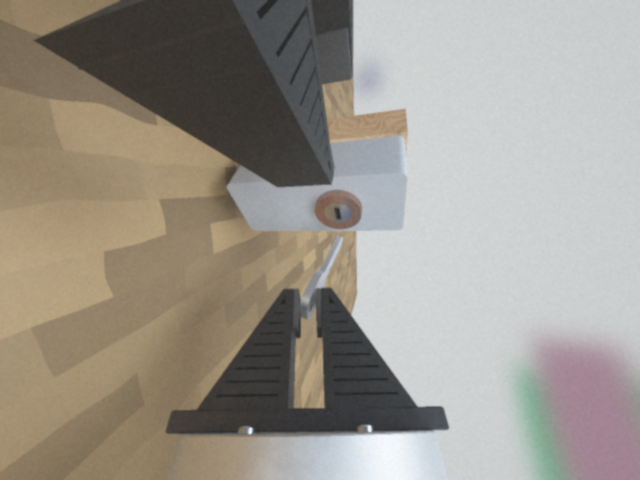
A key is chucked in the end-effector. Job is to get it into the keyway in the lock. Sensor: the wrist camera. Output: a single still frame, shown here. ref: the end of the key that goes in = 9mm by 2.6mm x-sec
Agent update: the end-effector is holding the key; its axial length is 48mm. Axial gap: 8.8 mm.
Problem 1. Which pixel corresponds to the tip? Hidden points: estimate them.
[340, 238]
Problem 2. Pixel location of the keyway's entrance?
[337, 213]
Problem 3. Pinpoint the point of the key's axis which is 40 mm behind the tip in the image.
[311, 299]
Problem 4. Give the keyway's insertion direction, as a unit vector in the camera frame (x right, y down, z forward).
[0.19, -0.77, 0.61]
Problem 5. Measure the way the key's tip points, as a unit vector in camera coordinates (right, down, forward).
[0.41, -0.71, 0.58]
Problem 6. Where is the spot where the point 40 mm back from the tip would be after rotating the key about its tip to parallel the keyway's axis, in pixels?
[330, 305]
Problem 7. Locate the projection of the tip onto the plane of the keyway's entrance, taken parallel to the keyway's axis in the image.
[342, 226]
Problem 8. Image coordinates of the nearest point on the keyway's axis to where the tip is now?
[335, 225]
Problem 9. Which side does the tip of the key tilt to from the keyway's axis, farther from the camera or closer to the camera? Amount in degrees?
0°
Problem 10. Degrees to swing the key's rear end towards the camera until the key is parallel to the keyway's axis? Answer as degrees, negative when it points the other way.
0
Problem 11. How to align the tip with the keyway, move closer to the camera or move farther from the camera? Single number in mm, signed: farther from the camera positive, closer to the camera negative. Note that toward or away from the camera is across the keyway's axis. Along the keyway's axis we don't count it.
-10.1
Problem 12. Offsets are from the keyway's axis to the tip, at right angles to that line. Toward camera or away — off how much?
10.1 mm away from the camera.
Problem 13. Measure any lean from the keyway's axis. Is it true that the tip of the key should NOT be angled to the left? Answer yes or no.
no
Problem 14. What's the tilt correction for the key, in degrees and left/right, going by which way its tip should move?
13° left
